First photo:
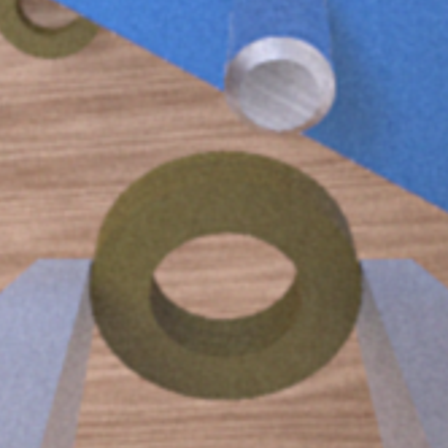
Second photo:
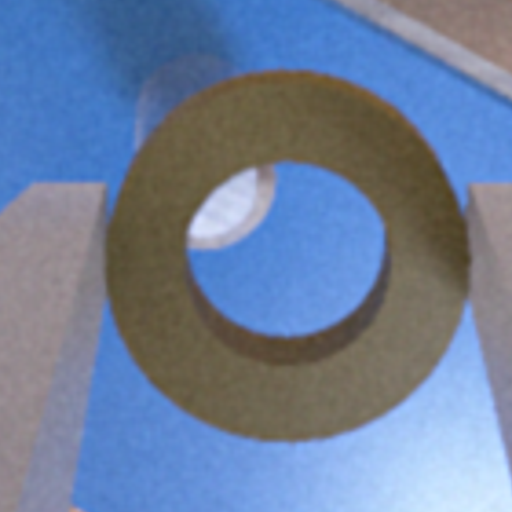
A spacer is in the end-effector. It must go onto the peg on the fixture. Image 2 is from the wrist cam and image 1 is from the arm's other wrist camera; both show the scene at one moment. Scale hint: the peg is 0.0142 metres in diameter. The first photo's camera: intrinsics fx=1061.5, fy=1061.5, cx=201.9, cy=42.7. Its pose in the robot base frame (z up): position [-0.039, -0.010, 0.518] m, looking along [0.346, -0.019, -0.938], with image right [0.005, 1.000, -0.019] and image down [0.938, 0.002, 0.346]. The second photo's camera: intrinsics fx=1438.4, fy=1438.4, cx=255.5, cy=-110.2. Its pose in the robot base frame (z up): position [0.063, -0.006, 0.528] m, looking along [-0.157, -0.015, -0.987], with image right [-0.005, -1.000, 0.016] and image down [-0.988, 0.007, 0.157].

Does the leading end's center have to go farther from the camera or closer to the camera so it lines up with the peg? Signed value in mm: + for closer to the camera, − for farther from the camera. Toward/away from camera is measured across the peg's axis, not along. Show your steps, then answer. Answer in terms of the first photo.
The first photo: leading end at [224, 260], peg at [279, 95]
The second photo: leading end at [285, 239], peg at [204, 184]
Let g be the gap along the axis, d the offset away from the first photo's camera, and s the offset to the right in the first photo
s ≈ -5.4 mm
In the first photo it looks 17.1 mm out along the axis: 0.47 g + 0.88 d + 0.04 s = 17.1
In the second photo it looks 4.8 mm out along the axis: 0.27 g - 0.96 d - 0.11 s = 4.8
Solving: g = 29.5 mm, d = 3.9 mm
Final answer: 3.9
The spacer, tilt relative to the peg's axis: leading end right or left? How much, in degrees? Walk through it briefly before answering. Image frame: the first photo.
Leading end at [224, 260]
10 mm back along its center line: [226, 325]
If it were straight, that would be at [219, 324]
The difference has a component of 6.9 px right
At about 10.59 px/mm, that's 6.9 / 10.59 = 0.7 mm
Its rear end leans asin(0.7 / 10) = 4° that way, so its leading end points left
Final answer: 4 degrees left
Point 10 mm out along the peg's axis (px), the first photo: [278, 134]
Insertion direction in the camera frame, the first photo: [0.07, -0.42, 0.90]
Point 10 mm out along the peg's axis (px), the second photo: [207, 215]
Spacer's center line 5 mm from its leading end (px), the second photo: [287, 261]
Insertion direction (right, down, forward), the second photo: [-0.06, -0.07, 1.00]
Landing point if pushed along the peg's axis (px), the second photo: [260, 143]
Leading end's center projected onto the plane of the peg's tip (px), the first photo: [235, 121]
